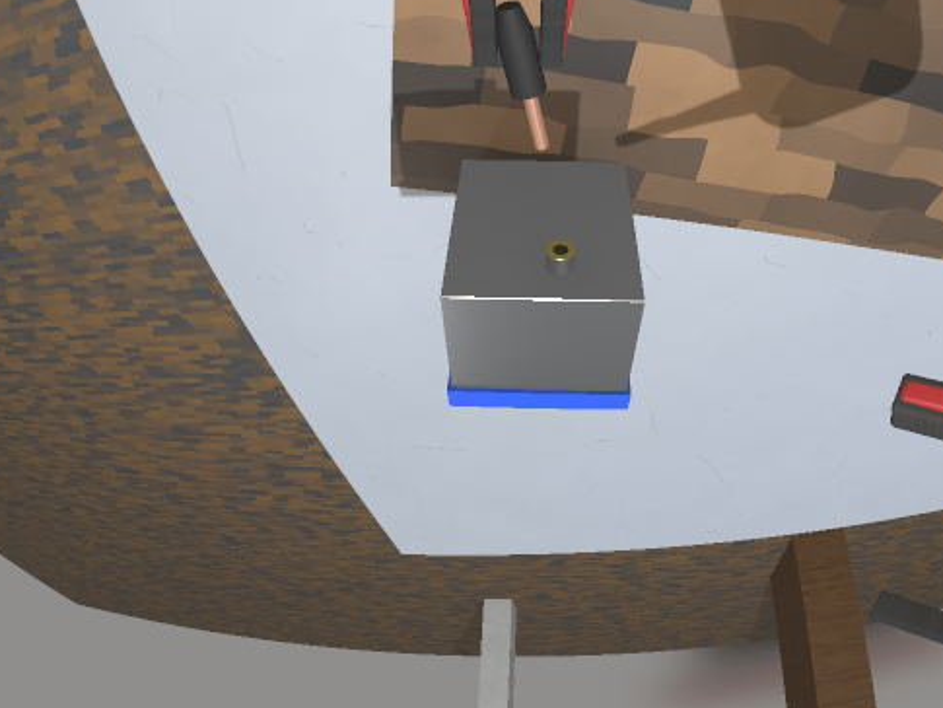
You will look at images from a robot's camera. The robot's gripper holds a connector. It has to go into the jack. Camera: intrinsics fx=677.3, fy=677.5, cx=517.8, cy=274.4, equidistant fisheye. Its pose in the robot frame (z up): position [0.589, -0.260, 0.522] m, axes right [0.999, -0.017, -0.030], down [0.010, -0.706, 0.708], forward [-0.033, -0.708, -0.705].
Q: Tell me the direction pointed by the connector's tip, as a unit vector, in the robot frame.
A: [0.20, -0.98, 0.02]
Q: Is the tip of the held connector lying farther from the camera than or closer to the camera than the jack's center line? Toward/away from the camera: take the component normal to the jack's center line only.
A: farther
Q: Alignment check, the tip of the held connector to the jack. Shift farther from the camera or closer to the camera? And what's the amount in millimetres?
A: 1.8 mm closer
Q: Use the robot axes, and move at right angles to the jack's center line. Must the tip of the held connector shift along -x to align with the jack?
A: no
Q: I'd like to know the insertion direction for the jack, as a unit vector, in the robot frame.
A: [-0.02, -1.00, 0.00]
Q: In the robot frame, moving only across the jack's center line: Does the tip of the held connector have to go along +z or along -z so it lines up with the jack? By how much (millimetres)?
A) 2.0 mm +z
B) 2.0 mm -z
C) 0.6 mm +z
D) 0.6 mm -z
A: A
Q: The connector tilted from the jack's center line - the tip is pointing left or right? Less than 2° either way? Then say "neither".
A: right
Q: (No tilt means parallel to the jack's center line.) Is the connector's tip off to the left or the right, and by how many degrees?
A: The right, 13°
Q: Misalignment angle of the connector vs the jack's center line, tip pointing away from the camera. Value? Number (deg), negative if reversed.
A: -1
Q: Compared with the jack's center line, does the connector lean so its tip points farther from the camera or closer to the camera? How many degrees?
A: 1° closer
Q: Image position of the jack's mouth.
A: (560, 249)
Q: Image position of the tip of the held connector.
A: (542, 147)
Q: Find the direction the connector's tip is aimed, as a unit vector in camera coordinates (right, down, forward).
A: [0.22, 0.71, 0.67]
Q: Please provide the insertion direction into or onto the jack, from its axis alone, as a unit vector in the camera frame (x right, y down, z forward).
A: [0.00, 0.71, 0.71]
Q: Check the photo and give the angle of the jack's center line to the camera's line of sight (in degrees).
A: 47
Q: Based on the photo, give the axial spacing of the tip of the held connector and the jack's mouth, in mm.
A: 35.9
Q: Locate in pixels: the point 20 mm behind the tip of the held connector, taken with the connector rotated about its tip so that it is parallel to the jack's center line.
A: (544, 83)
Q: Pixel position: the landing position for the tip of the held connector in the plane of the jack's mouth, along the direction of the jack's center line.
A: (539, 244)
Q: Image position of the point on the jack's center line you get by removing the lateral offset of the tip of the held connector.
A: (566, 152)
